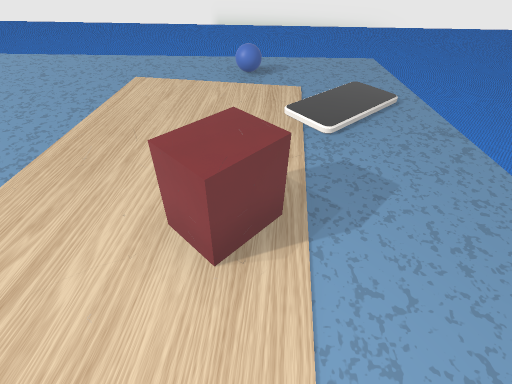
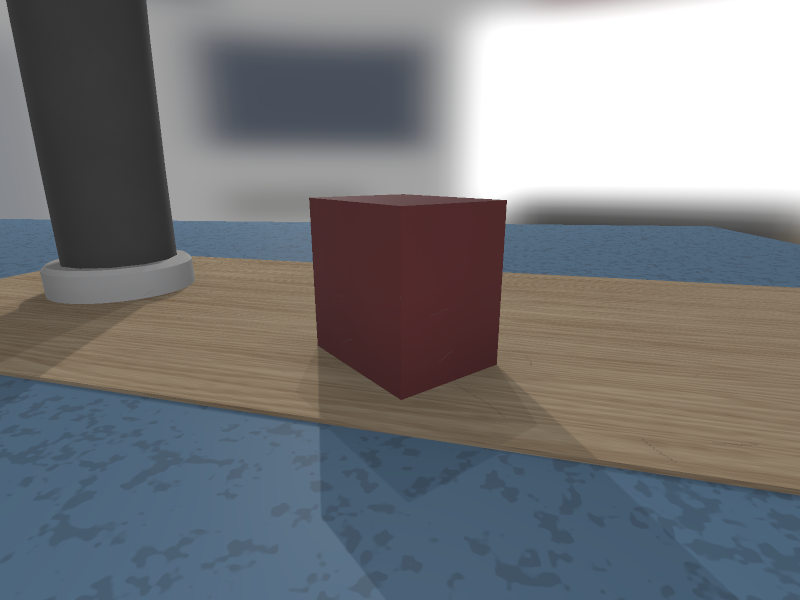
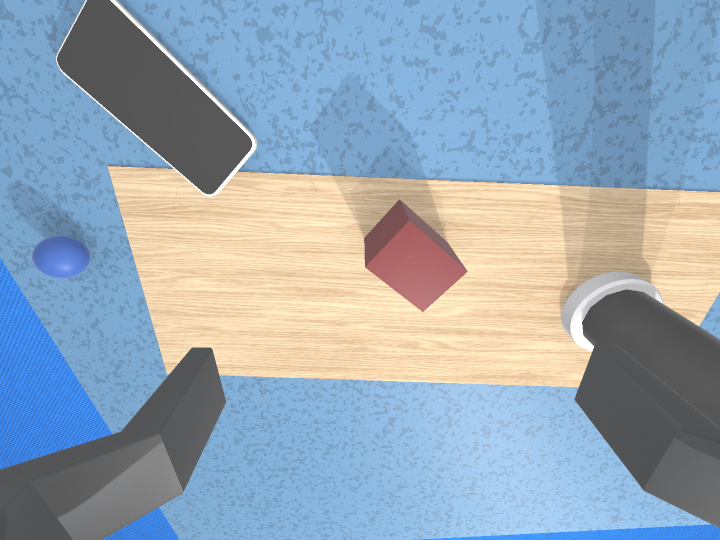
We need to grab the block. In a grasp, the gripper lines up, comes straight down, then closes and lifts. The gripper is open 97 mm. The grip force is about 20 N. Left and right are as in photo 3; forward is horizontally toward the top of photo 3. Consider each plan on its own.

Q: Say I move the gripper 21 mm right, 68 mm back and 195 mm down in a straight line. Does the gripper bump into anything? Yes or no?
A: Yes

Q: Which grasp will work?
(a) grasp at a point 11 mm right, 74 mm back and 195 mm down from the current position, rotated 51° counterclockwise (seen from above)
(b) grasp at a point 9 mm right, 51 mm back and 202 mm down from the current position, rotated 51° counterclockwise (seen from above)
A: (b)

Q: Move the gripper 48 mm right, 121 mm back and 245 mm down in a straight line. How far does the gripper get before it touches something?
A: About 253 mm

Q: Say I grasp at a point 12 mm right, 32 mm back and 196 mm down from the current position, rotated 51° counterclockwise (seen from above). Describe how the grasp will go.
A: It's held firmly, and lifts cleanly.

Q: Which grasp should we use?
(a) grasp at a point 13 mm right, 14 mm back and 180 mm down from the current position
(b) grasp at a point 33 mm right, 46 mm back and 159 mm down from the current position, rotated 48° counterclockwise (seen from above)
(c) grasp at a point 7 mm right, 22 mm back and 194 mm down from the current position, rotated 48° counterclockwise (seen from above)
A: (c)

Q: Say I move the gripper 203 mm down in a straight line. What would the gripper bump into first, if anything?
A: Nothing

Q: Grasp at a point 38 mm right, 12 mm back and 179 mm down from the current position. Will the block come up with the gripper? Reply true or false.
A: false

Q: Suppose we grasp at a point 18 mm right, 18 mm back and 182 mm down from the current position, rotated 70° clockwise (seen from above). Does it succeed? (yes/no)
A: no

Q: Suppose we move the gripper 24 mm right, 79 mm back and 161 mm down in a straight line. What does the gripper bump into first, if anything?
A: Nothing

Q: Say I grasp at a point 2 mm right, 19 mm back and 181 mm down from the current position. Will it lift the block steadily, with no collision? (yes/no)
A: no

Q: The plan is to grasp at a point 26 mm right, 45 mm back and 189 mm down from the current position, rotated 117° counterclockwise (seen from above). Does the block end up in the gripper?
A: Yes.

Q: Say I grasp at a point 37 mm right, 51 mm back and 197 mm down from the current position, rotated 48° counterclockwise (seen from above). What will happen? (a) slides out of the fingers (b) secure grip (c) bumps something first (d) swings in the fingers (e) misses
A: b

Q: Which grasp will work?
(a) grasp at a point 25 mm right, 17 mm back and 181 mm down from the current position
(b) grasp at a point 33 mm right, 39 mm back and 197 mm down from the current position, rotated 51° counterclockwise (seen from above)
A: (b)

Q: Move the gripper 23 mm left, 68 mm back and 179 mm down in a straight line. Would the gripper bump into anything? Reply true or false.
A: true
